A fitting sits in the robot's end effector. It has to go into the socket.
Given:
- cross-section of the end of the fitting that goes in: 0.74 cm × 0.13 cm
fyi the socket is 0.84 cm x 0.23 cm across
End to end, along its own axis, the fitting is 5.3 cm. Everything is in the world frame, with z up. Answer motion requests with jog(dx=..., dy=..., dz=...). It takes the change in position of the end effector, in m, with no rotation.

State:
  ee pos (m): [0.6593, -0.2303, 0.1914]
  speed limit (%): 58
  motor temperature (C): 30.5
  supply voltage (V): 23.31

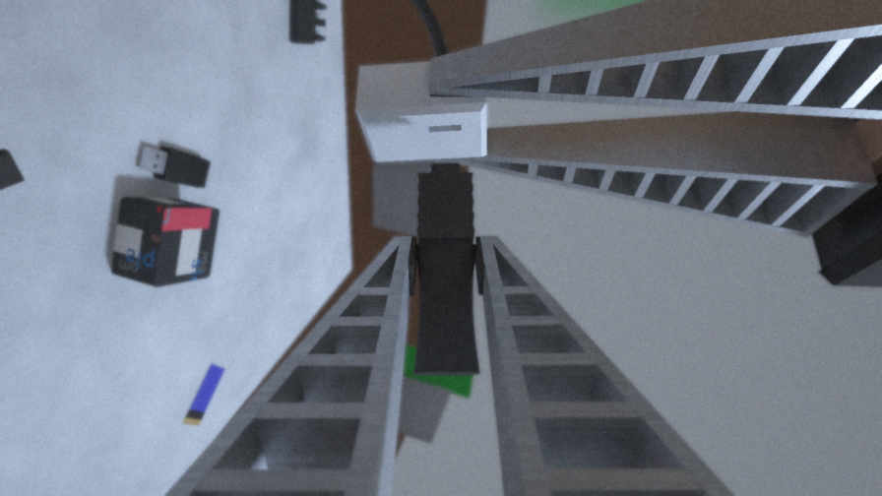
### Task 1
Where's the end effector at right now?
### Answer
[0.6593, -0.2303, 0.1914]
